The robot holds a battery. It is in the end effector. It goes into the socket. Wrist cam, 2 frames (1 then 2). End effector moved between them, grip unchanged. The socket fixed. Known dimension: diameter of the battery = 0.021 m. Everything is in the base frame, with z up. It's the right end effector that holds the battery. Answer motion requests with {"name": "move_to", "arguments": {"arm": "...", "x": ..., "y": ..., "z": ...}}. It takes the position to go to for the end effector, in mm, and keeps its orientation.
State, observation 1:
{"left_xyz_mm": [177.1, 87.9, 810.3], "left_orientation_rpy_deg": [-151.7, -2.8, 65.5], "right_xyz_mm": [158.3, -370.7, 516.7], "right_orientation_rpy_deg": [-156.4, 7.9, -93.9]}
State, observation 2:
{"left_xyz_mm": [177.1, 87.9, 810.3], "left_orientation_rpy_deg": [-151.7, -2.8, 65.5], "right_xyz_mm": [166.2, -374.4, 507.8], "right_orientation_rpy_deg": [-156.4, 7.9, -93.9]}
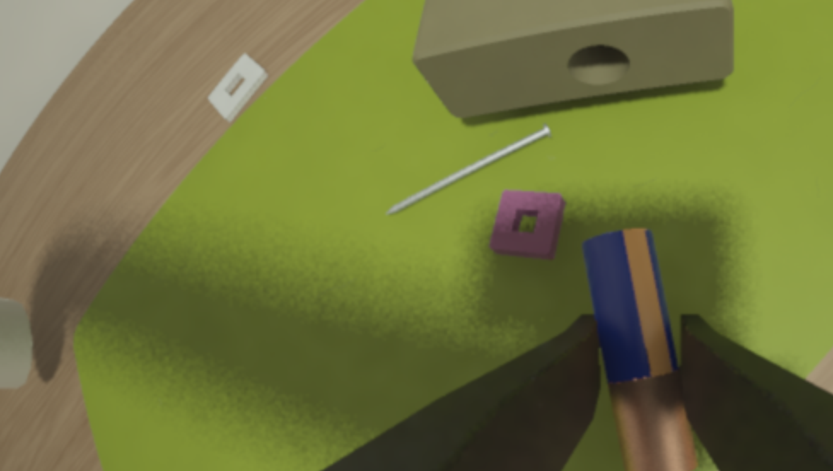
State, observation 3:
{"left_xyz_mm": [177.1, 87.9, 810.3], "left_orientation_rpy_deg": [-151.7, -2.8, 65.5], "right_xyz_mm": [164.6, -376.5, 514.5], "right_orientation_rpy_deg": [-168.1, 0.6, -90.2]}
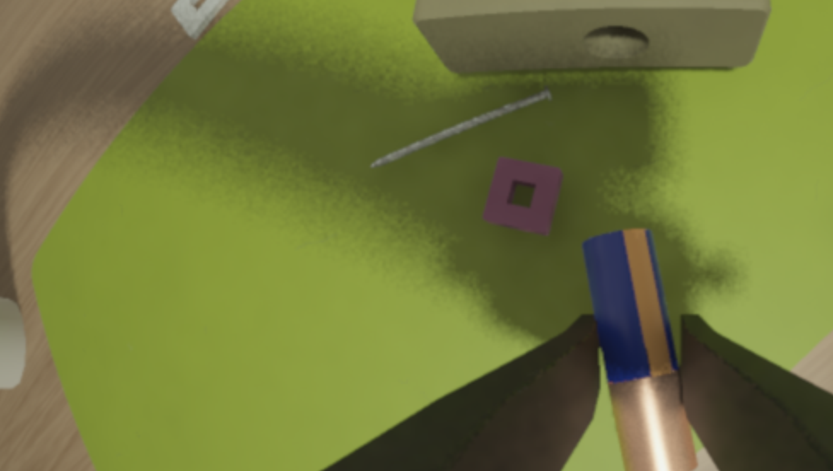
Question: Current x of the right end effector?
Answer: 164.6

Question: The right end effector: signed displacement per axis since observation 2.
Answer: [-1.6, -2.1, 6.7]

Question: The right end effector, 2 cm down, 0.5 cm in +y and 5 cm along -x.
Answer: {"name": "move_to", "arguments": {"arm": "right", "x": 114.6, "y": -371.5, "z": 494.5}}
